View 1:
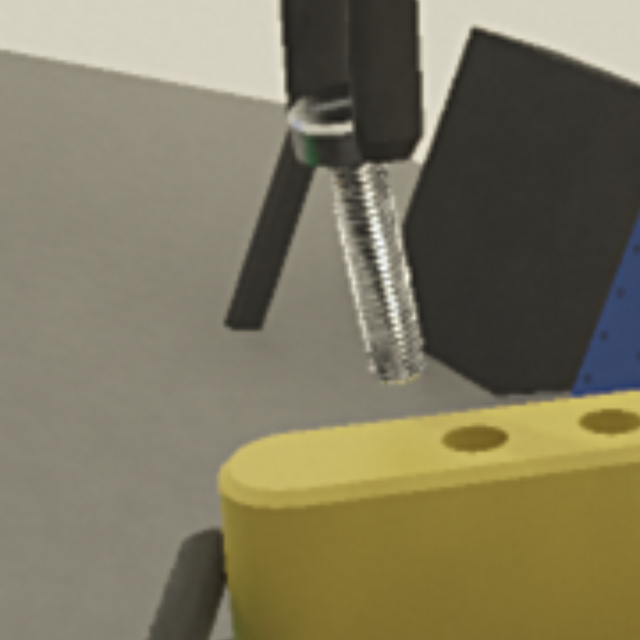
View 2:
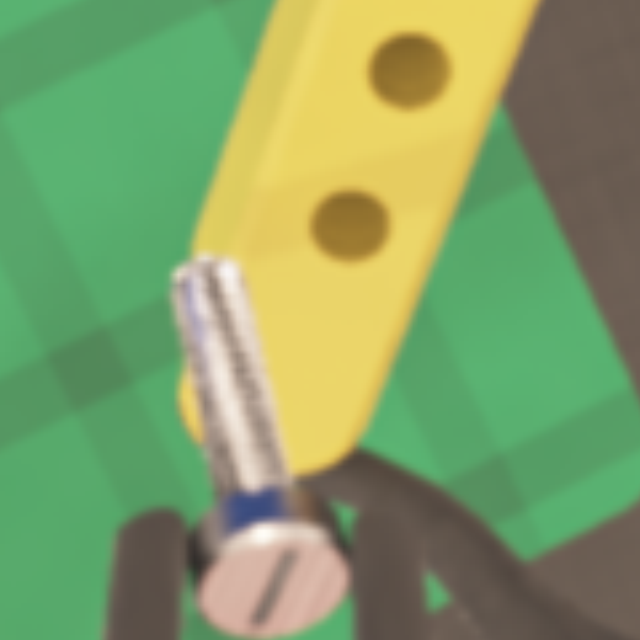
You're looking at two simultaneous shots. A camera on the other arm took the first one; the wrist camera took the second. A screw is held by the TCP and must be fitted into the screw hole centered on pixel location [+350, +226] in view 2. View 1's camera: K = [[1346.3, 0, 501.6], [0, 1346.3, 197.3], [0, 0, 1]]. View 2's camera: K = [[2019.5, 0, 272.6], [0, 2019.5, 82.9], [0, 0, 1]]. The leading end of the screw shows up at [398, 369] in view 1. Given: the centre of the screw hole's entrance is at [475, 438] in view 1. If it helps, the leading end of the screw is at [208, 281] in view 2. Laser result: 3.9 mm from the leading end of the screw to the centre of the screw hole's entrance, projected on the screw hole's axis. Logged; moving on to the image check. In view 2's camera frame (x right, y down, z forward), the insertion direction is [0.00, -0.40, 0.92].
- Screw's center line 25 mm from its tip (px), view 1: [348, 123]
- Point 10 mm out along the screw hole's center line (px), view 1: [470, 328]
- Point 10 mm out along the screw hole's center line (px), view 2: [355, 297]
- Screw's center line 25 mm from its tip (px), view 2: [269, 563]
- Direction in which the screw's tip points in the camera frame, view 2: [-0.17, -0.58, 0.80]
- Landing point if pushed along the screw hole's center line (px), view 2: [209, 254]
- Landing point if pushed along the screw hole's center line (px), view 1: [400, 409]

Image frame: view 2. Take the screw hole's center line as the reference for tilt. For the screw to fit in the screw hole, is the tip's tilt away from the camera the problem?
No

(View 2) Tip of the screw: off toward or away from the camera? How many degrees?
Toward, 12.7°

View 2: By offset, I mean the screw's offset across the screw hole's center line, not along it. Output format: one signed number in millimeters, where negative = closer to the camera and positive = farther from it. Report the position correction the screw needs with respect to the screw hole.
-2.2

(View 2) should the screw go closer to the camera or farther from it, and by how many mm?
closer to the camera, 2.2 mm

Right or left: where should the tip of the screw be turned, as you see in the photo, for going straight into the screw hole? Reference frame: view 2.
right

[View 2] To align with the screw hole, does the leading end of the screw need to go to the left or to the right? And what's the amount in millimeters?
Right, 9.8 mm

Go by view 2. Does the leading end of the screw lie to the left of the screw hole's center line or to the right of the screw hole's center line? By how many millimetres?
Left, 9.8 mm

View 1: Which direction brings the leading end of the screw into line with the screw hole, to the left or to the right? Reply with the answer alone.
Right

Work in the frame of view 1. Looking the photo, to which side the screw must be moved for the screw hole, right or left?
Right
